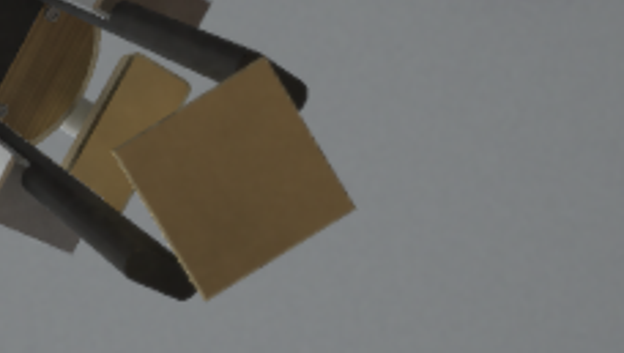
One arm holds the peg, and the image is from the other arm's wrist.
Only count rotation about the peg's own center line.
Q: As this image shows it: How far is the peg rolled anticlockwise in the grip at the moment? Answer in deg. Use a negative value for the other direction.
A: -29
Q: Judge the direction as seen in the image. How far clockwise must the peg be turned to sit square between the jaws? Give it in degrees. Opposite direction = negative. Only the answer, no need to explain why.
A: -29
